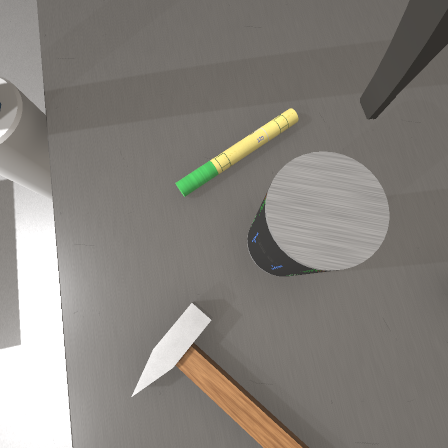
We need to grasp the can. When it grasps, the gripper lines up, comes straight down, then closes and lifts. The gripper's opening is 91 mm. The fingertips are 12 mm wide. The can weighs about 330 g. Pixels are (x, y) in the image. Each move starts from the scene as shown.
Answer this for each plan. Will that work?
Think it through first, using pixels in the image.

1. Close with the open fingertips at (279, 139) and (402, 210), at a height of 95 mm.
Way in: clear.
The fingers overlap it by 27 mm from their tips.
They meet a corner or a slope.
That's too steep for friction to hold.
Answer: No

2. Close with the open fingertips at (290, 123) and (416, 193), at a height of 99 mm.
Way in: clear.
Between the pads: nothing. They close 10 mm to the side of it.
Answer: No

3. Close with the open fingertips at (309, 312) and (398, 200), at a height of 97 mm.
Way in: clear.
The fingers overlap it by 25 mm from their tips.
They meet a corner or a slope.
That's too steep for friction to hold.
Answer: No

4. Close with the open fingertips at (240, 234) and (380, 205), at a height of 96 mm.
Way in: clear.
The fingers overlap it by 26 mm from their tips.
Width at the pads: 65 mm
Once gripped, the pads press on it head-on.
Weight: about 330 g
Center of mass: (297, 229), 1 mm horizontally from the middle of where it's gripped
The pads can hold that.
Answer: Yes

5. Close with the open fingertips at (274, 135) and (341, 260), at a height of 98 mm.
Way in: a finger hits the can at (371, 254).
Answer: No
